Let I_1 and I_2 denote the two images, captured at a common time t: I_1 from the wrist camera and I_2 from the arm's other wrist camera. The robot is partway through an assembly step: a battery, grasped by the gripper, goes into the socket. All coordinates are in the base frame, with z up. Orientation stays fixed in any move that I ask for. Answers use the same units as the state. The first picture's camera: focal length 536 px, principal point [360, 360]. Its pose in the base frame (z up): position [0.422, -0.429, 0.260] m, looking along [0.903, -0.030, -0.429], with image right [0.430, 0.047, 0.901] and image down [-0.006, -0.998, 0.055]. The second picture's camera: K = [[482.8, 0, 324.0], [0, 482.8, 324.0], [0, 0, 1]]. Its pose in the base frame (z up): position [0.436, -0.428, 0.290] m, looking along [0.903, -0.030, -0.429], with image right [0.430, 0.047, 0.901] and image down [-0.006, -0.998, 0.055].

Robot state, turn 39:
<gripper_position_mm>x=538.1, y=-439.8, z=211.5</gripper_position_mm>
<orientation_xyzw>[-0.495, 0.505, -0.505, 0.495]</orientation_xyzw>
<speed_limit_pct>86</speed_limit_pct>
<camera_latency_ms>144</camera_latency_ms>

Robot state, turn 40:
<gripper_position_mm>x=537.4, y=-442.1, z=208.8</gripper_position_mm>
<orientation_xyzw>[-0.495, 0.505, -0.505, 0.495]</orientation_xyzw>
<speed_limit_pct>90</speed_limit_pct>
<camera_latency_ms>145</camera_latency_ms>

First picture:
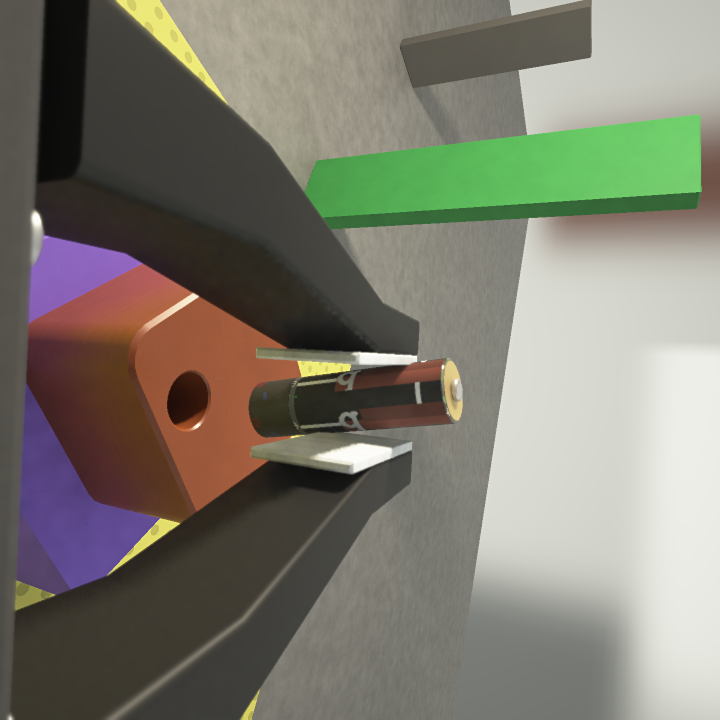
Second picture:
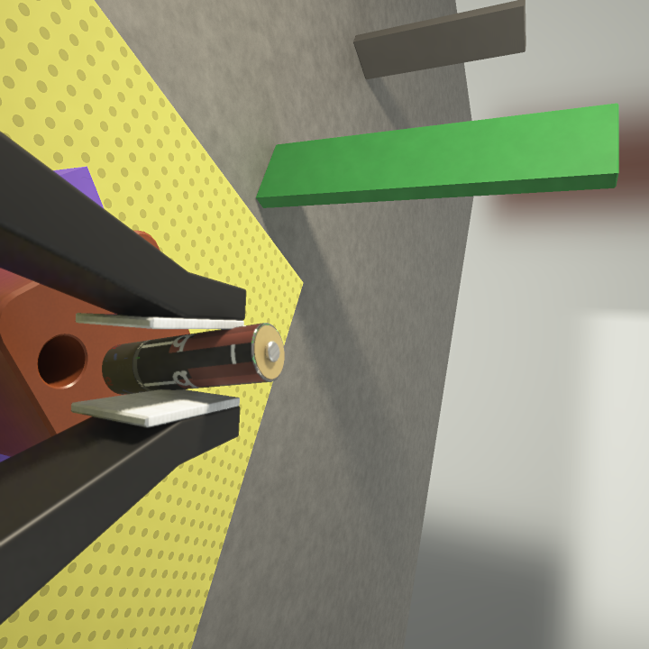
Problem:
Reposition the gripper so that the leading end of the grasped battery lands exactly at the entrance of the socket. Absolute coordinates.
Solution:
x=537.9, y=-442.1, z=183.2
